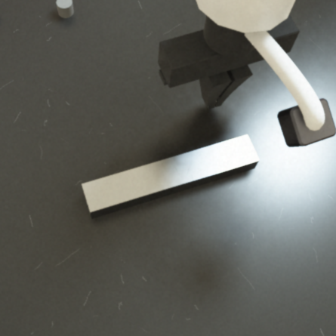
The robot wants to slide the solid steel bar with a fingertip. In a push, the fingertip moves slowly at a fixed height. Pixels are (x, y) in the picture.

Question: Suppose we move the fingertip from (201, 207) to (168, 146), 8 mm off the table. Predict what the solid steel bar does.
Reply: It slides, and turns counterclockwise by about 30° (seen from above).
